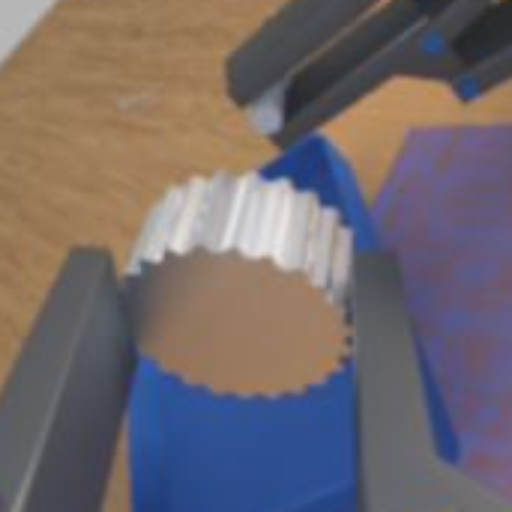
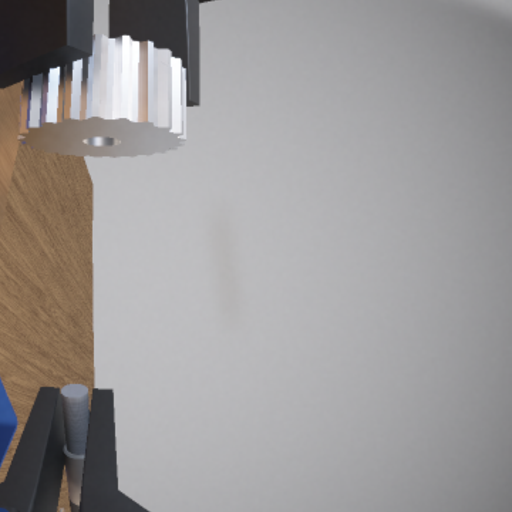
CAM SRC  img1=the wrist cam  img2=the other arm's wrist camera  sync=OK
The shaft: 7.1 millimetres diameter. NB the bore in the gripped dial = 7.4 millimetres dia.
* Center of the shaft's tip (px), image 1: [265, 120]
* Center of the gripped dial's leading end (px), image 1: [249, 255]
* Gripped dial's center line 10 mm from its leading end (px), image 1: [237, 304]
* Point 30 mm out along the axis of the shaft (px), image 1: [254, 201]
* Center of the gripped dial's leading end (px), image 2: [102, 141]
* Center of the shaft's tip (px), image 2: [74, 390]
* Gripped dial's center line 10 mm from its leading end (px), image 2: [103, 94]
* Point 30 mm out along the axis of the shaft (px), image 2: [68, 278]
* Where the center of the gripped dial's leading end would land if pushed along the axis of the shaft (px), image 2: [105, 411]
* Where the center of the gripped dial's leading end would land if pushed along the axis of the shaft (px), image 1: [274, 71]
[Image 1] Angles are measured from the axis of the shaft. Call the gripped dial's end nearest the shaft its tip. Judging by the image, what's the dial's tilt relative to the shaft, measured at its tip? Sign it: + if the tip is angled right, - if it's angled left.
4°
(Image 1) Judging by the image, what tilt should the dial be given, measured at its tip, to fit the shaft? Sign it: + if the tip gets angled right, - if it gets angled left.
-4°
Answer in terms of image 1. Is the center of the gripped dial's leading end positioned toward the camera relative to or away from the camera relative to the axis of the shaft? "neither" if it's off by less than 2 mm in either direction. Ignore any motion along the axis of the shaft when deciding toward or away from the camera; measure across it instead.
Toward
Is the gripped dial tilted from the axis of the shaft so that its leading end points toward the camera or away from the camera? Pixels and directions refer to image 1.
Toward
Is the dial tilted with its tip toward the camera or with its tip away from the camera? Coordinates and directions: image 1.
It's tilted 3° with its tip toward the camera.
